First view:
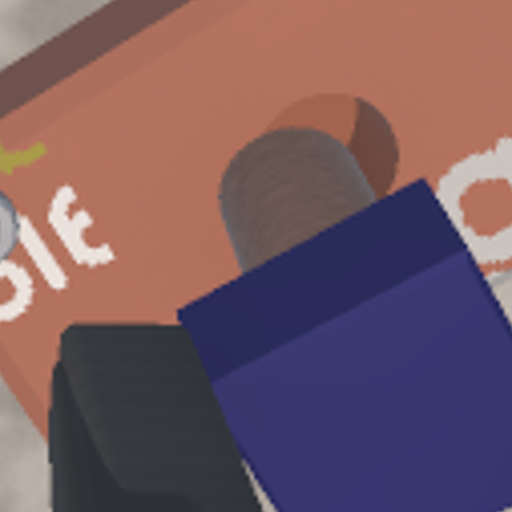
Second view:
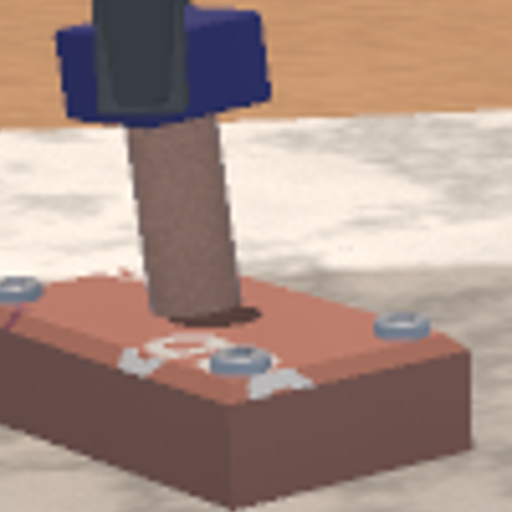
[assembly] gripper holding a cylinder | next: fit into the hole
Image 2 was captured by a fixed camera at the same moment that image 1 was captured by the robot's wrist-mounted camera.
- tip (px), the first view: [289, 193]
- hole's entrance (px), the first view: [325, 163]
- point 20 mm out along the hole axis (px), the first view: [398, 257]
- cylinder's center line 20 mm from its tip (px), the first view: [345, 316]
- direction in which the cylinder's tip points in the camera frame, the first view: [0.03, -0.44, 0.90]
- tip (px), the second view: [196, 306]
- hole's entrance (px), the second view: [215, 316]
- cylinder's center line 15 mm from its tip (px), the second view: [179, 183]
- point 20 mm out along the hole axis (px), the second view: [208, 151]
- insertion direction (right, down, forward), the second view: [0.00, 0.98, 0.20]
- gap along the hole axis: 0.7 mm
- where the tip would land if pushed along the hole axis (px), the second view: [196, 311]
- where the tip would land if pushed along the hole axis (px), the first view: [288, 190]
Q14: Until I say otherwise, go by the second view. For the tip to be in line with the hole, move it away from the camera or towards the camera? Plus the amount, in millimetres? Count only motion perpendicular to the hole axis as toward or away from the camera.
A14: 2.7 mm towards
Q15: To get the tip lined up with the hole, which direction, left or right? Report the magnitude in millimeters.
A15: 2.2 mm right
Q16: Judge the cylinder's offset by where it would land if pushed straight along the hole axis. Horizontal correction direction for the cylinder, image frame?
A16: right
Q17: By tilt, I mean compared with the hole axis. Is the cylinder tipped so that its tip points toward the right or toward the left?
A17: Its tip points toward the right.
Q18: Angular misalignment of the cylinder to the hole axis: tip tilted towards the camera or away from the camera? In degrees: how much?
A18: 1.6° towards
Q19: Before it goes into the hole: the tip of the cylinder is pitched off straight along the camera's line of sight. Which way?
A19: Toward the lens
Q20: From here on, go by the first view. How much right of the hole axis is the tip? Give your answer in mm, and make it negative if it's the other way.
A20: -2.7
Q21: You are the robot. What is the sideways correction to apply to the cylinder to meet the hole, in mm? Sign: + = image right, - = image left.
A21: +2.7 mm
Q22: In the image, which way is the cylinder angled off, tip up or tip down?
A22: Tip up
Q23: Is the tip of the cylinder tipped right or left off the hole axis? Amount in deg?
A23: 1.6° right
